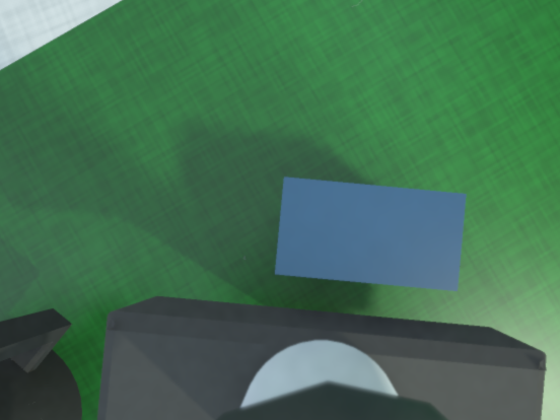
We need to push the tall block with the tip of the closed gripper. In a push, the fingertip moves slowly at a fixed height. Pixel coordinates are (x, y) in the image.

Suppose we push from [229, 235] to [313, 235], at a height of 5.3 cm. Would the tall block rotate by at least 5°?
No
